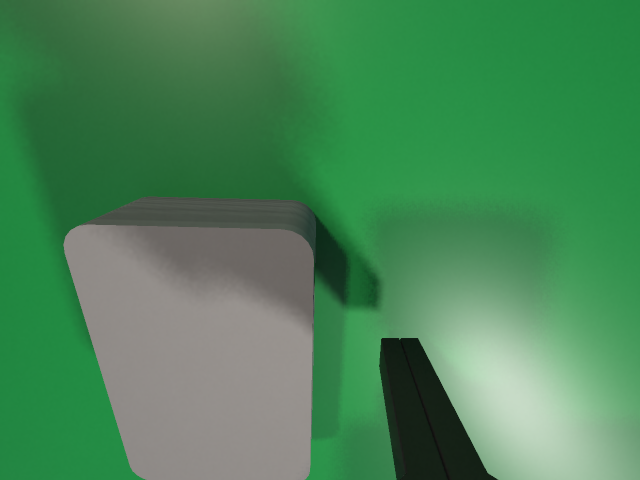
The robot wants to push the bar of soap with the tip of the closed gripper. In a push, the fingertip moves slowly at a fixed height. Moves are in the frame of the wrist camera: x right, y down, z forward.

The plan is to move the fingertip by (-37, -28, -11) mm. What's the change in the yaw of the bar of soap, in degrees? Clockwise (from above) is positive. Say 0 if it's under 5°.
-23
